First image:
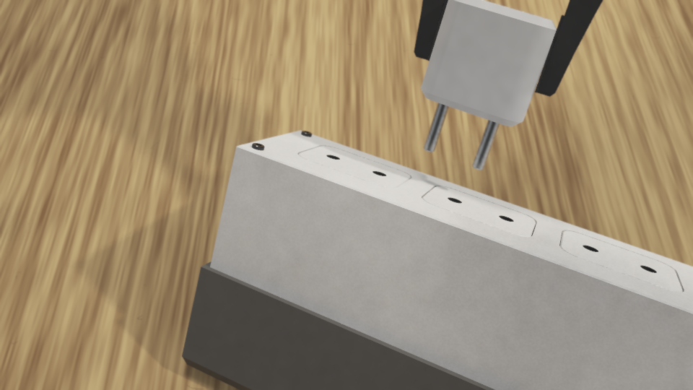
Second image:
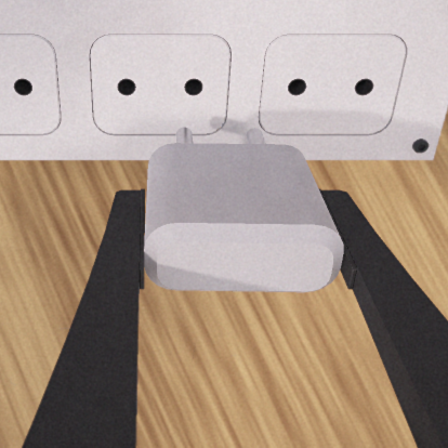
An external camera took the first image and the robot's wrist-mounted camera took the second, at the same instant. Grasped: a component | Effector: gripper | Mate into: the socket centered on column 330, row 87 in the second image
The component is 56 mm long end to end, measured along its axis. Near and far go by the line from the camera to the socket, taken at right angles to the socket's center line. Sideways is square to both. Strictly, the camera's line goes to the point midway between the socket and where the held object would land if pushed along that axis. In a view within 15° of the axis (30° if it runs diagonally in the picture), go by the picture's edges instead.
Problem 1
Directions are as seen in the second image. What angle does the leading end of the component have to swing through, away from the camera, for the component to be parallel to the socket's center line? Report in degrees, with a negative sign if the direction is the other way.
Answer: -3
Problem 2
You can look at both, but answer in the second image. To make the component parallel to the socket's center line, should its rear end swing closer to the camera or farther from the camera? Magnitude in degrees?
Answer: 3 degrees farther
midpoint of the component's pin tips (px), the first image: (452, 159)
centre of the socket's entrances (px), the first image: (356, 165)
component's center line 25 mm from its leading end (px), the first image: (475, 93)
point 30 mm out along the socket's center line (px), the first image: (377, 87)
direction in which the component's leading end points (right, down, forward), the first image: [-0.26, 0.91, 0.33]
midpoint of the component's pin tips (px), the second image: (219, 133)
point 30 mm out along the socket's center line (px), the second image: (365, 139)
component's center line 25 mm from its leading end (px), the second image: (228, 181)
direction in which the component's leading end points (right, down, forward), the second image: [0.02, -0.45, 0.89]
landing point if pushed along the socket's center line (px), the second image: (214, 113)
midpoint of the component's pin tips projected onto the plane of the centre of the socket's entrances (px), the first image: (442, 190)
